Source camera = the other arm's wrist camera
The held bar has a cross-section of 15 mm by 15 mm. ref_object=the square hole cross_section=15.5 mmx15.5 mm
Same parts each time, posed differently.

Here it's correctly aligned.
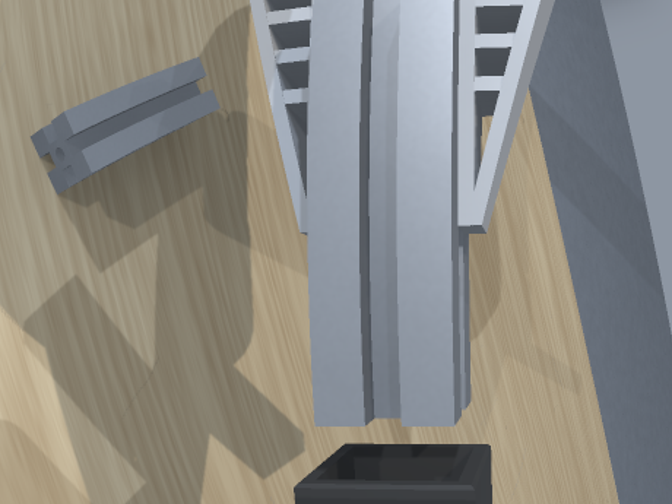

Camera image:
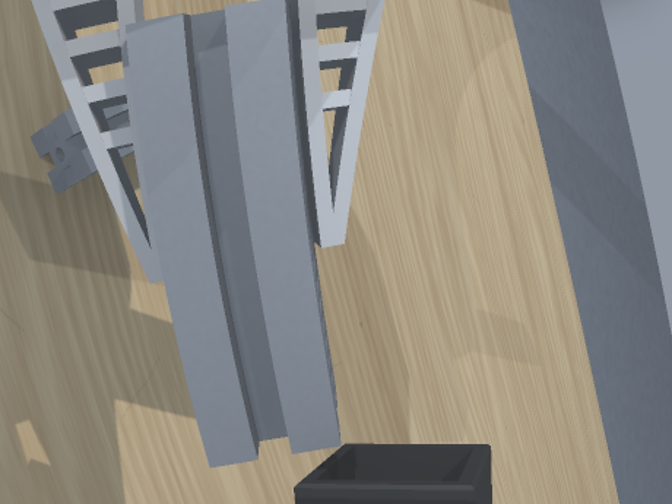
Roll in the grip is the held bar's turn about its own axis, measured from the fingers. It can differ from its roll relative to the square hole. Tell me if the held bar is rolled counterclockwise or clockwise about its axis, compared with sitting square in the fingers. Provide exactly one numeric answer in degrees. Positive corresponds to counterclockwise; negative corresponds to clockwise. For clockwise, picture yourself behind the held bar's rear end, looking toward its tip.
-9

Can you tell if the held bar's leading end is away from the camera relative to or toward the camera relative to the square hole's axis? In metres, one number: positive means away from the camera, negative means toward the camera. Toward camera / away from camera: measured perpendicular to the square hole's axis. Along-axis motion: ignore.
0.0047

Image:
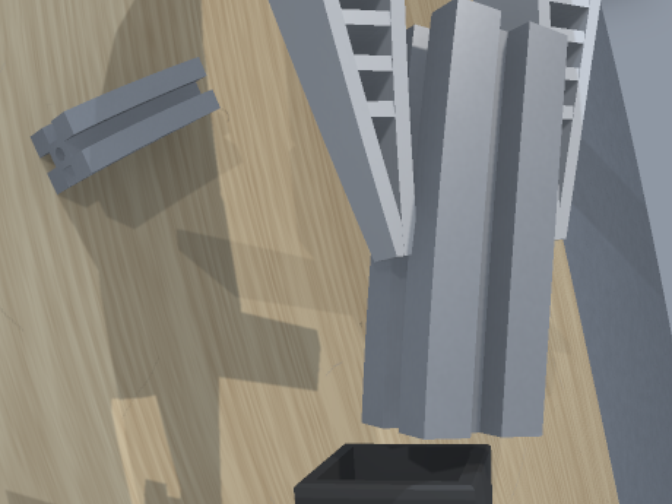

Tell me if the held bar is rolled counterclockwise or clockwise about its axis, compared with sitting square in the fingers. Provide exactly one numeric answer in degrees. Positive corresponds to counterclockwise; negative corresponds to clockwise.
1

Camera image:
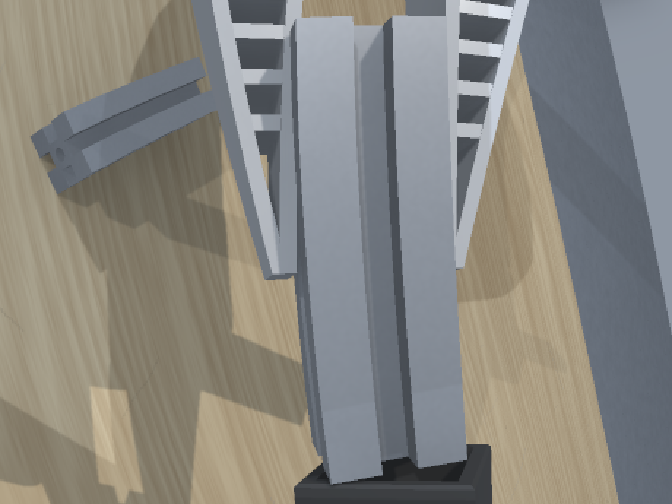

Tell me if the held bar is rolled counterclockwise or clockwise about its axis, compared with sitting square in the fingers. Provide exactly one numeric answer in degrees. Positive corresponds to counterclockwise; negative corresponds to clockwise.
-5

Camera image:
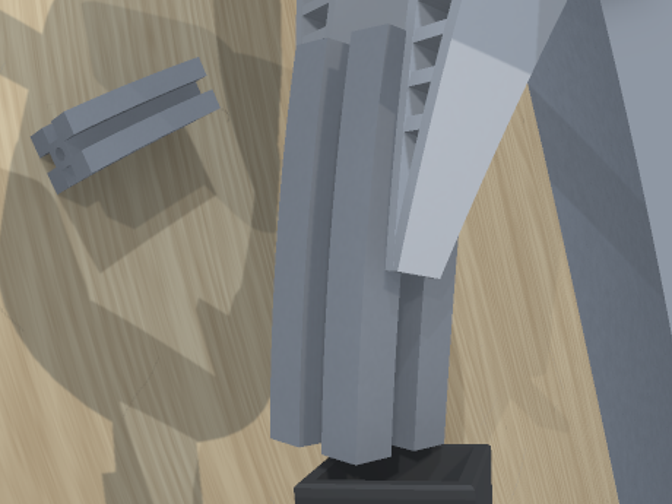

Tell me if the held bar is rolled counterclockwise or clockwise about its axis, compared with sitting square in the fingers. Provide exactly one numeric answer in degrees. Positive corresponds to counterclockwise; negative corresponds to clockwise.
12

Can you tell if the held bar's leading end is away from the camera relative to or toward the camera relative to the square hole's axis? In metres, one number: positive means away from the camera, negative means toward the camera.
0.0049

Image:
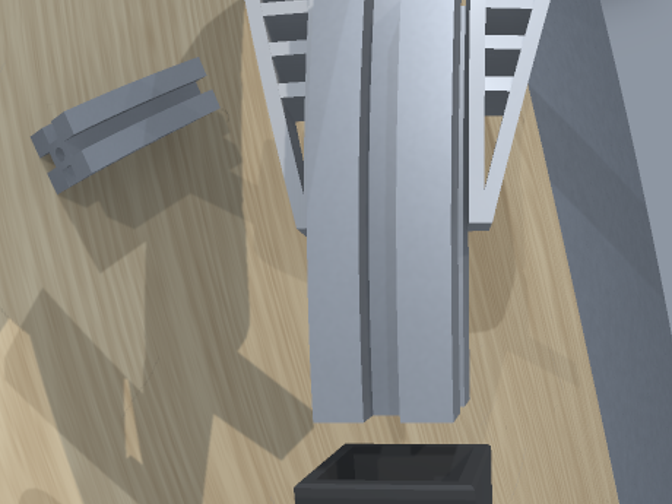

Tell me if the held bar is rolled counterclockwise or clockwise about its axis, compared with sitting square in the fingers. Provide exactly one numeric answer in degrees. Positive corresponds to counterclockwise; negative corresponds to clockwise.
-9

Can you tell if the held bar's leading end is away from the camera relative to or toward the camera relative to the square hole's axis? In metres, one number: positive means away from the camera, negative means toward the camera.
-0.0001

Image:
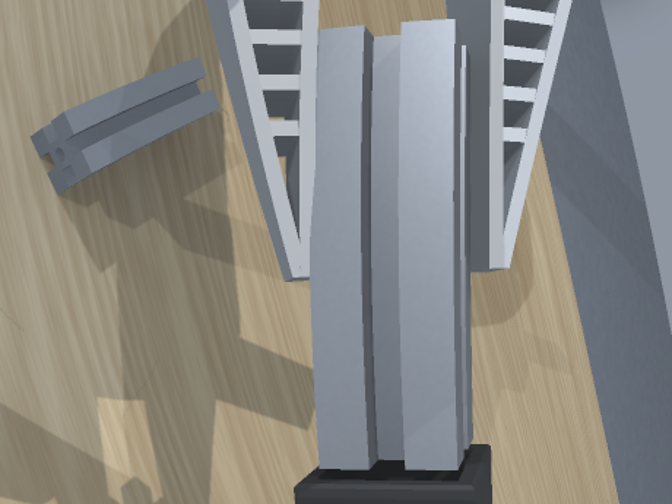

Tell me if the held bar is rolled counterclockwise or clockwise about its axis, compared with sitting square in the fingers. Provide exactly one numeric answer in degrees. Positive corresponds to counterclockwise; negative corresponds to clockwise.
-30

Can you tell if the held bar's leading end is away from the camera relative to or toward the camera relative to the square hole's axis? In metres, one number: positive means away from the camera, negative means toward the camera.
0.0001

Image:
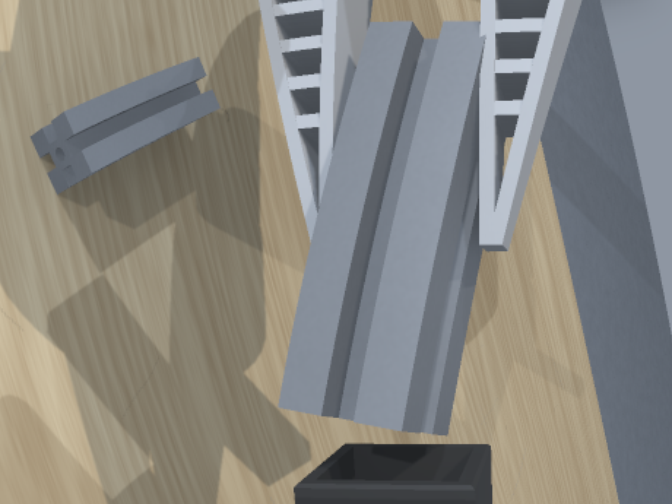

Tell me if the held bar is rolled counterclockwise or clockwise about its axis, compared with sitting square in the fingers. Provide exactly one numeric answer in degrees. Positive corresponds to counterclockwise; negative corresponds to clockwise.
-7

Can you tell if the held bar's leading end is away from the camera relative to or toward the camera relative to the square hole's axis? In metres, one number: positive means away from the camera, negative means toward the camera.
0.0010
